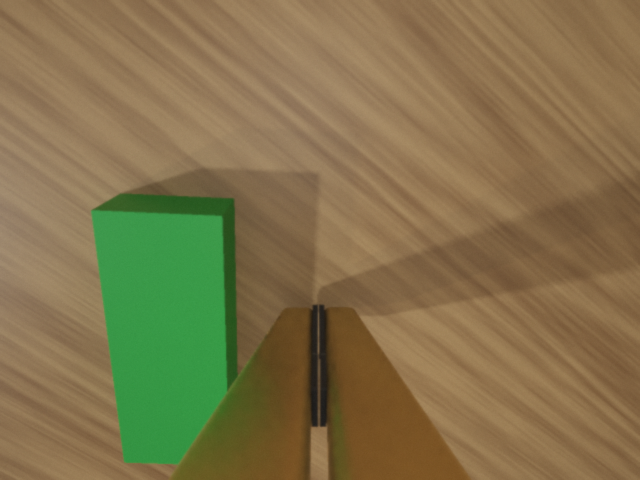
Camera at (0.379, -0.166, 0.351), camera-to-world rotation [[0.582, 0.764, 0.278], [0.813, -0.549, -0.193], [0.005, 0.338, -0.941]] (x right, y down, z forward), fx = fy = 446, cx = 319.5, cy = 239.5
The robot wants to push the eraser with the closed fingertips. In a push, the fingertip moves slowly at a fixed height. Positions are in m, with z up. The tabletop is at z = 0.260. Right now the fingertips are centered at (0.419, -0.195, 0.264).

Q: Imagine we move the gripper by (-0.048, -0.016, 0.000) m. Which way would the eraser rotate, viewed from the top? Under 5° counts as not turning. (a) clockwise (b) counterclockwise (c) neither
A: b
